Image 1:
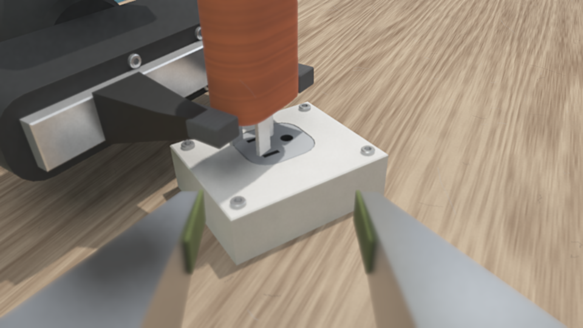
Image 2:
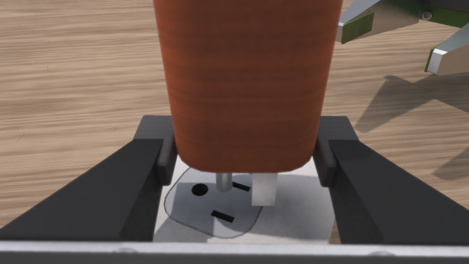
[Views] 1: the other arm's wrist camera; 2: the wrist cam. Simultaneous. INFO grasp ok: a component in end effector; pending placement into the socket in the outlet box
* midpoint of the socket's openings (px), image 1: (274, 142)
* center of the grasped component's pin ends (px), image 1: (258, 141)
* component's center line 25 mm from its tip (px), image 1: (254, 79)
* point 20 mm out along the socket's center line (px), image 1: (271, 96)
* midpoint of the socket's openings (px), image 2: (216, 195)
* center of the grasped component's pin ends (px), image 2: (244, 187)
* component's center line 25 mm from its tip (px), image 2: (245, 118)
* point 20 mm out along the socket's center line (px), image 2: (213, 145)
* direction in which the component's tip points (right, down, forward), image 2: [0.02, 0.80, 0.60]
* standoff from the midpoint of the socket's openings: 5 mm
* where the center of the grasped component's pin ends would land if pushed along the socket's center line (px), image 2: (243, 197)
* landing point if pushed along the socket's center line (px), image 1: (259, 151)
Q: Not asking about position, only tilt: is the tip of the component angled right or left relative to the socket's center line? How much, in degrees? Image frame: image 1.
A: 0 degrees
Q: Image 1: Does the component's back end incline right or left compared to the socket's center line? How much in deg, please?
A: 0 degrees
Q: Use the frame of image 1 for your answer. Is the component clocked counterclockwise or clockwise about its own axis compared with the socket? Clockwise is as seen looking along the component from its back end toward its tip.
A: counterclockwise
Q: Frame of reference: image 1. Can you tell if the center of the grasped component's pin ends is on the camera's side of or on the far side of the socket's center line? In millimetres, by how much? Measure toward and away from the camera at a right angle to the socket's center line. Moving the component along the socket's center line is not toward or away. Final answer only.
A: 6 mm to the camera's side
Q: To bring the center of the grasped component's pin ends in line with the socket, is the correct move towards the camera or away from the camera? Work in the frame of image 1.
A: away
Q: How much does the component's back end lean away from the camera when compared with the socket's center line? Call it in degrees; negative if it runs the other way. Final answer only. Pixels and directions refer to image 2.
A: 0
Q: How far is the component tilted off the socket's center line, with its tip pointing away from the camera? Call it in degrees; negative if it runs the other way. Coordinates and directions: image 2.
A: 0
